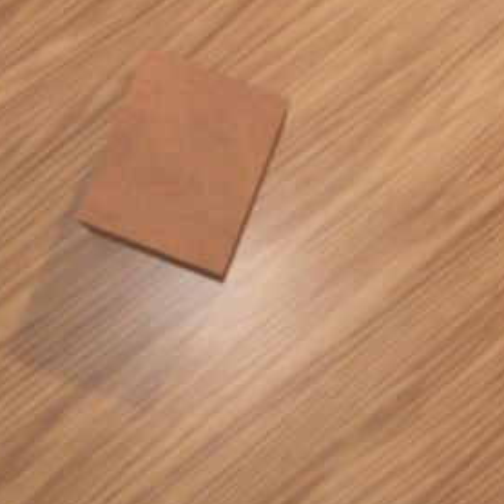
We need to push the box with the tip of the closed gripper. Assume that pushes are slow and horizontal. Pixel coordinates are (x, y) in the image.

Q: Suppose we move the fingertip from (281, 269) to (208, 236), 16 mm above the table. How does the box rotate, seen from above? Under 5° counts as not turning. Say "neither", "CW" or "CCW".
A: CW
